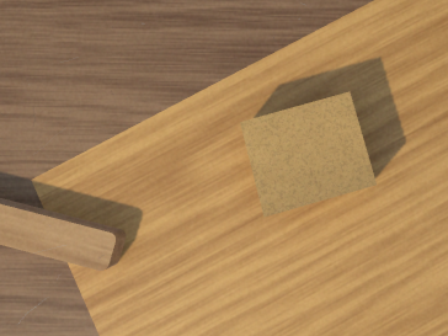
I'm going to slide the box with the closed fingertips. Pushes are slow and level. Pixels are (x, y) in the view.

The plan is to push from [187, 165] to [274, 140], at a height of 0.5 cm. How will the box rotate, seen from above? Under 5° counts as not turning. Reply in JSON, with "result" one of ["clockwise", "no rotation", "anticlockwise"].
{"result": "clockwise"}
